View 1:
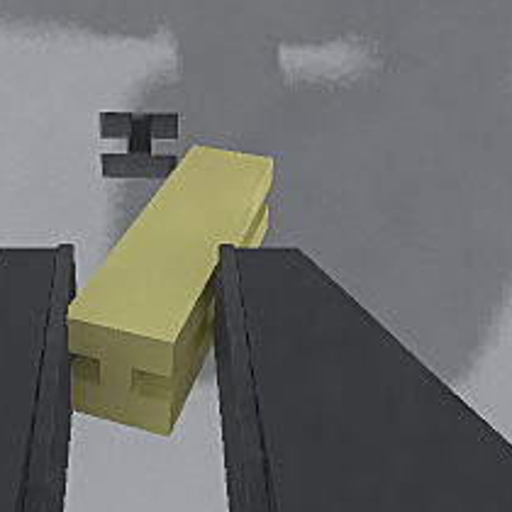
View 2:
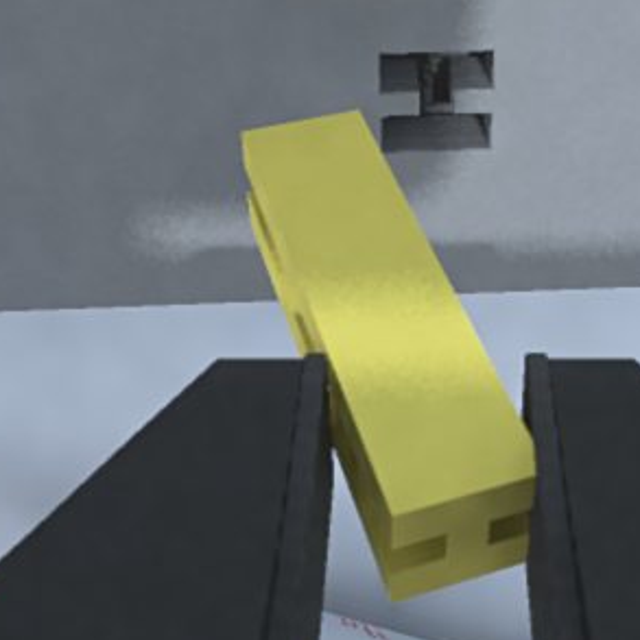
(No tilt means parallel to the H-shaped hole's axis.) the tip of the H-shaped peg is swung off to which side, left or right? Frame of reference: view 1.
right
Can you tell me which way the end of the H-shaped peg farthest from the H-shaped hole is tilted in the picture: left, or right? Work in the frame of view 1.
Left
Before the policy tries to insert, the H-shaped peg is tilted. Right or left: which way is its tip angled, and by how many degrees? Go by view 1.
Right, 16 degrees
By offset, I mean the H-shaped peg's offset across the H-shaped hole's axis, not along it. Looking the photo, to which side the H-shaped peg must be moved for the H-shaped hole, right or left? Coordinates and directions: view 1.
Left
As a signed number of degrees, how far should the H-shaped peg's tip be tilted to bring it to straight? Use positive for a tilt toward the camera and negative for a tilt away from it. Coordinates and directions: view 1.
+7°
